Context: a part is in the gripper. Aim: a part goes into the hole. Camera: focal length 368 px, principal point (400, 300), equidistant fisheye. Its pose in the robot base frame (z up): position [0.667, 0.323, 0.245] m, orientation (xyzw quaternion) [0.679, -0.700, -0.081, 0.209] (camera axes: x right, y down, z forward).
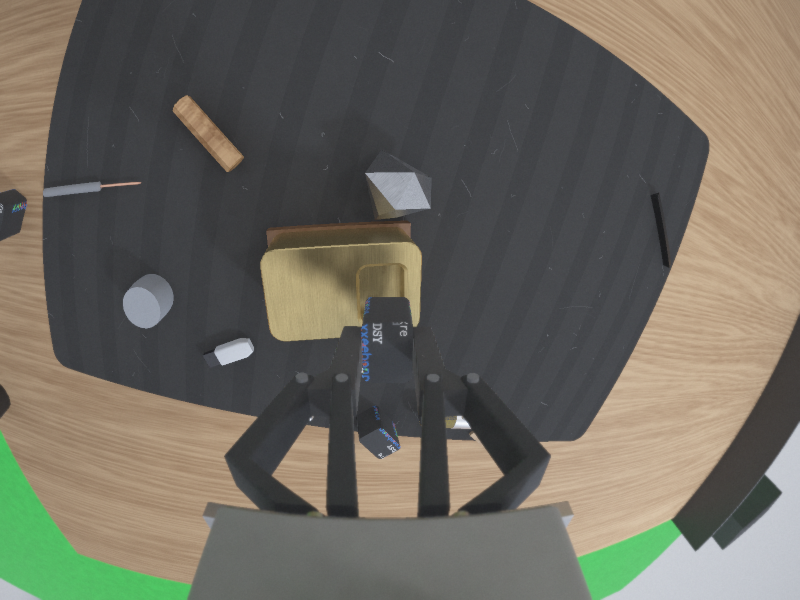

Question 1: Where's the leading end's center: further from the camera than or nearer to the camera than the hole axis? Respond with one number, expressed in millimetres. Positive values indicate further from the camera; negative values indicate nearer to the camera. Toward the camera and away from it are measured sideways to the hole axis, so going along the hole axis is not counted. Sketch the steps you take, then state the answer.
Leading end at (387, 325), hole at (382, 296)
Gap along the axis ≈ 22.2 mm
Pushed straight in, it lands at (381, 308)
Its miss has a component of 10.7 px further from the camera
Scale that way ≈ 1.56 px/mm
Offset = 10.7 / 1.56 = 6.9 mm
Final answer: +6.9
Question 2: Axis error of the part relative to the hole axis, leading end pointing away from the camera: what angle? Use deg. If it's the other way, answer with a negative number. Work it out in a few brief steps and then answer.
Leading end at (387, 325)
20 mm back along its center line: (387, 344)
If it were straight, that would be at (393, 344)
The difference has a component of 1.6 px nearer to the camera
At about 1.75 px/mm, that's 1.6 / 1.75 = 0.9 mm
Its tail end leans asin(0.9 / 20) = 3° that way, so its leading end points further from the camera
Final answer: +3
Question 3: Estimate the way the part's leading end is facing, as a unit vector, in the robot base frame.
[0.00, -0.15, -0.99]
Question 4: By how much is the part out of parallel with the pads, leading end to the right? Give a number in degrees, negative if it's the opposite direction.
0
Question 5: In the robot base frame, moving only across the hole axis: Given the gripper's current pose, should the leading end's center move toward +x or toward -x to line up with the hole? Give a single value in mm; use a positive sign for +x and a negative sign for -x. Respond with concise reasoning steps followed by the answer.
Move to the right ≈ 2.8 mm, along [0.29, -0.96, 0.00]
Move further from the camera ≈ -6.9 mm, along [-0.96, -0.29, 0.00]
x: 2.8 × 0.29 + -6.9 × -0.96 = 7.4 mm
Final answer: +7.4
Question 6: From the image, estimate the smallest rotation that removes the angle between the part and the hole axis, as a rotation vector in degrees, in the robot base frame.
[9, 0, 0]
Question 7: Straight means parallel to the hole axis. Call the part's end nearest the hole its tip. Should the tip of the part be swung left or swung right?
It should be swung left.
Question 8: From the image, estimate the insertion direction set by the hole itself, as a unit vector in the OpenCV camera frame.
[-0.18, -0.40, 0.90]
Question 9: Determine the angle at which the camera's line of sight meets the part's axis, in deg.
27°
